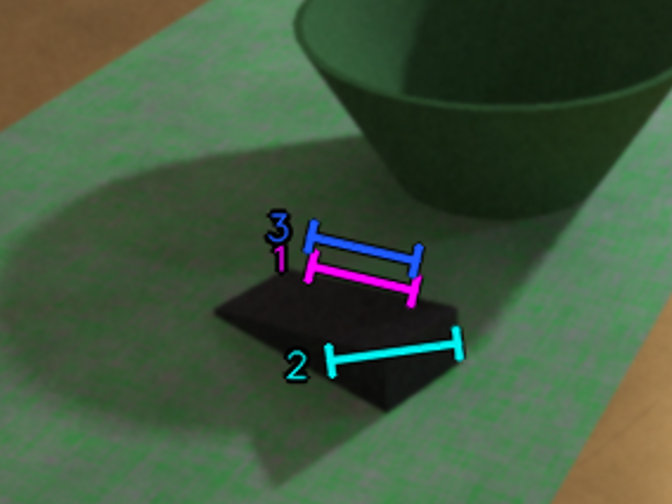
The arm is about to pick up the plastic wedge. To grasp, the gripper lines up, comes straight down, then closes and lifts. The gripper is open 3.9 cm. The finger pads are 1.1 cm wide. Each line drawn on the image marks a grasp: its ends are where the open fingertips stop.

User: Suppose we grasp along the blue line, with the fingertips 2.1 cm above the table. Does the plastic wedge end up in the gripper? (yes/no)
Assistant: no
